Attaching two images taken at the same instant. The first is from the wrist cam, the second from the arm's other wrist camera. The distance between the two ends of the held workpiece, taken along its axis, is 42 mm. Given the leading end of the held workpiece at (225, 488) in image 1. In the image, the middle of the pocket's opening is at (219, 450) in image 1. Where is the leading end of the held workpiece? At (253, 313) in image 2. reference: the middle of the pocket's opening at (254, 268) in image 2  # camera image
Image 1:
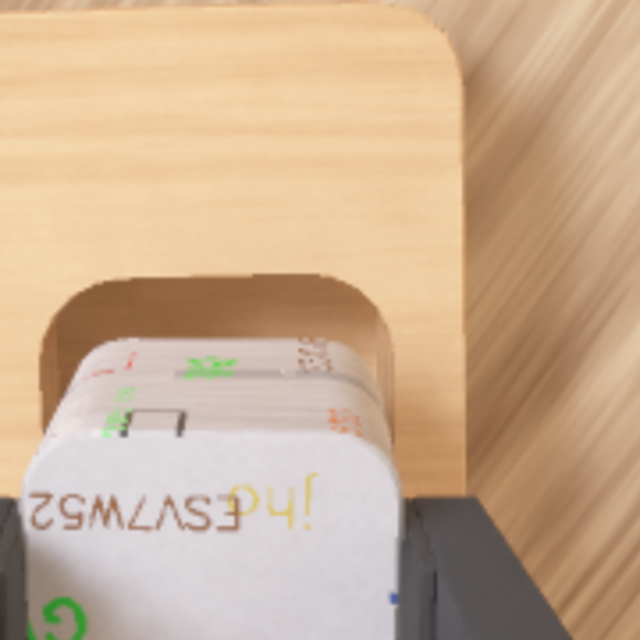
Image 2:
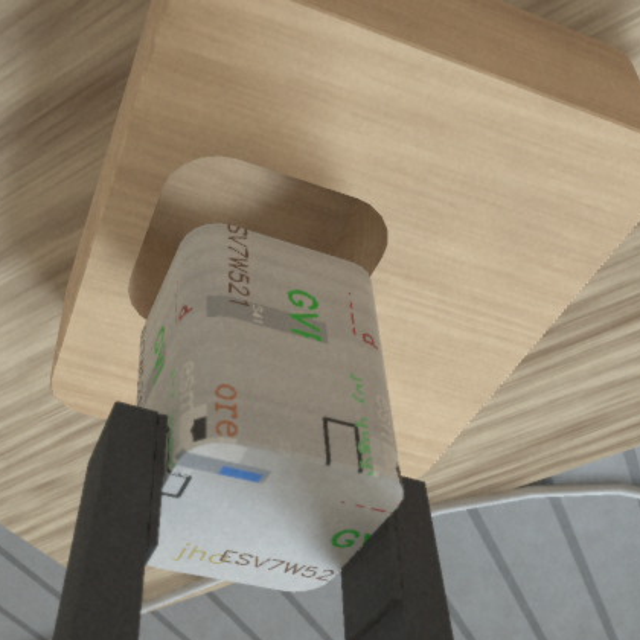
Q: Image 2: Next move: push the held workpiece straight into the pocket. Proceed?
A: Yes. It's lined up and straight, so guide it straight in.
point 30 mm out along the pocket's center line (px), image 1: (220, 525)
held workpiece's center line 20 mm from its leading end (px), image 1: (219, 543)
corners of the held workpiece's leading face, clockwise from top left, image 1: (75, 341), (375, 343), (370, 628), (80, 625)
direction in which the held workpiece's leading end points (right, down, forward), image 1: [0.03, -0.16, 0.99]
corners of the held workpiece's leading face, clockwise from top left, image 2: (195, 214), (381, 271), (300, 393), (134, 351)
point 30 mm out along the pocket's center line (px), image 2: (253, 398)
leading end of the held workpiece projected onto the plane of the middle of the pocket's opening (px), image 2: (253, 263)
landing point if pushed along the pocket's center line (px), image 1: (224, 458)
